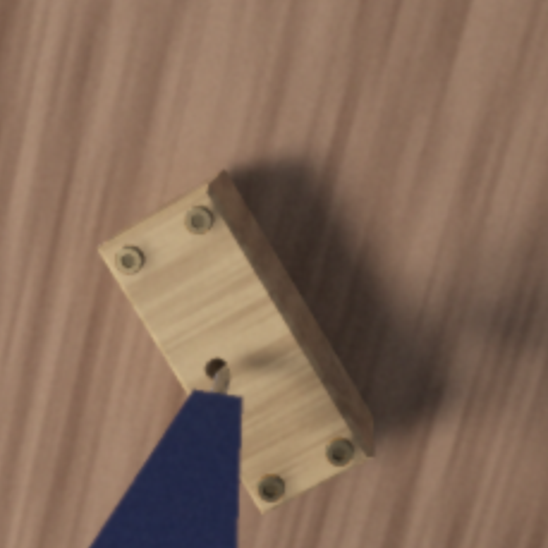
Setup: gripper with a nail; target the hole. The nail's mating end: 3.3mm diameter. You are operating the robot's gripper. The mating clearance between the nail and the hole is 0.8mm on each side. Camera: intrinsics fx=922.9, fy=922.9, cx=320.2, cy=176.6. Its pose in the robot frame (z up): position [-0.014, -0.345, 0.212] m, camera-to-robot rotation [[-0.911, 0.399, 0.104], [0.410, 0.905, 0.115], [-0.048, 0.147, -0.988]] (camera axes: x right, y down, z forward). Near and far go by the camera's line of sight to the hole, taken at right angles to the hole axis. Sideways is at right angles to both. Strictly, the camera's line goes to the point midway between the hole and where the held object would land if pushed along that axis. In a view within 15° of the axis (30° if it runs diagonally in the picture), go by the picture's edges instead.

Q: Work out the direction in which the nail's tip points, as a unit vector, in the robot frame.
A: [-0.10, -0.18, -0.98]
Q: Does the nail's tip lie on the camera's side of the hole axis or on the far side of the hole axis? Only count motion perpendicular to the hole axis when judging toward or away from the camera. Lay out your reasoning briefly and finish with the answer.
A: Tip at (226, 364), hole at (217, 369)
Gap along the axis ≈ 1.6 mm
Pushed straight in, it lands at (227, 362)
Its miss has a component of 10.9 px towards the camera
Scale that way ≈ 4.43 px/mm
Offset = 10.9 / 4.43 = 2.5 mm
So: Camera's side
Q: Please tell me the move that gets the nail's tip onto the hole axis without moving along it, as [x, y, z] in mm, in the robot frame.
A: [2.8, 0.6, 0.0]
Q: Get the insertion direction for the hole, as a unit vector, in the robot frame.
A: [0.00, 0.00, -1.00]
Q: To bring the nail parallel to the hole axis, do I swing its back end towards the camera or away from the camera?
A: Towards
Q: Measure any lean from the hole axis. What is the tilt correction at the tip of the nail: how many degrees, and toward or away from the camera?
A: 11° away from the camera
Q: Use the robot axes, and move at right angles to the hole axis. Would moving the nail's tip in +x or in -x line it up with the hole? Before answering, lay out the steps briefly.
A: Move right ≈ -1.4 mm, along [-0.67, 0.74, 0.00]
Move away from the camera ≈ 2.5 mm, along [0.74, 0.67, 0.00]
x: -1.4 × -0.67 + 2.5 × 0.74 = 2.8 mm
So: +x
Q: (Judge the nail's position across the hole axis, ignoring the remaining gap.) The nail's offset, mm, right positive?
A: 1.4 mm
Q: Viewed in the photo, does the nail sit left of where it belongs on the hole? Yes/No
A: No
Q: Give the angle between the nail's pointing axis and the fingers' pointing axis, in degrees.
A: 0
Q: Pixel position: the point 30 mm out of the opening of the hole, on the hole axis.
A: (191, 427)
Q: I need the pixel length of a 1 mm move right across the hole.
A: 4.7
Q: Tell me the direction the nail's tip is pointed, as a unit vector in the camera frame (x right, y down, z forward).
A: [0.07, -0.35, 0.94]
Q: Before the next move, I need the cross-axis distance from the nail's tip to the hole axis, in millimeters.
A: 2.8
